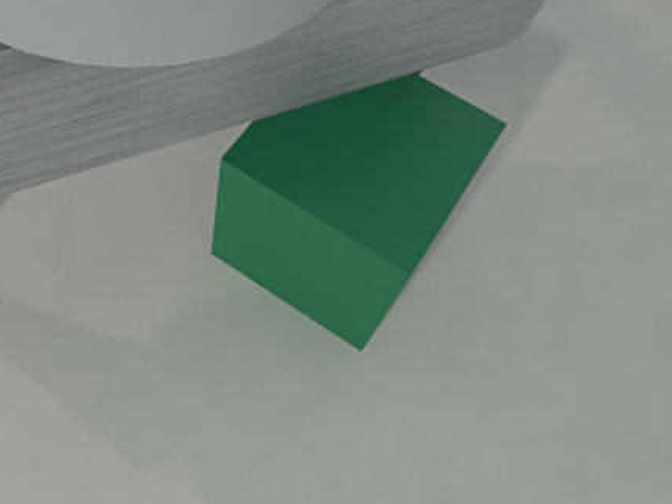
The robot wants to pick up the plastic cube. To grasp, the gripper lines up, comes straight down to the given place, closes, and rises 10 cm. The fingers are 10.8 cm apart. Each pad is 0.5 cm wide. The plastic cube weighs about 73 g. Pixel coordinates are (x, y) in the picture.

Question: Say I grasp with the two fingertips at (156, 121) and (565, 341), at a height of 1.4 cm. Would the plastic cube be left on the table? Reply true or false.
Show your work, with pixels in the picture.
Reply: Way in: clear.
The fingers overlap it by 2.9 cm from their tips.
Width at the pads: 4.3 cm
Once gripped, the pads press on it head-on.
Weight: about 73 g
Center of mass: (347, 194), 0.3 cm horizontally from the middle of where it's gripped
The pads can hold that.
Answer: false
